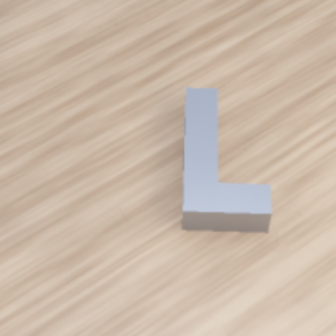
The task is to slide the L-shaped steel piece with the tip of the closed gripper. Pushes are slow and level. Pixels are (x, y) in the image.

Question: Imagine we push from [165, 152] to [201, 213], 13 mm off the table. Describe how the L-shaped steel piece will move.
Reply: It slides, and turns counterclockwise by about 15° (seen from above).
